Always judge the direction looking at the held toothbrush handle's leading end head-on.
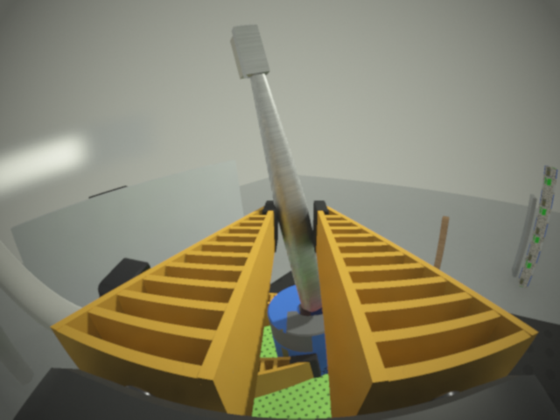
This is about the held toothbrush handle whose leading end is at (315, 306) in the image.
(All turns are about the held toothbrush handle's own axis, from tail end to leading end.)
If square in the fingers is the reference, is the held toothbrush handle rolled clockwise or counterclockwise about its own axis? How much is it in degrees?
27 degrees clockwise
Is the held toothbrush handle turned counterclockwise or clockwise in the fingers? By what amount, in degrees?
27 degrees clockwise
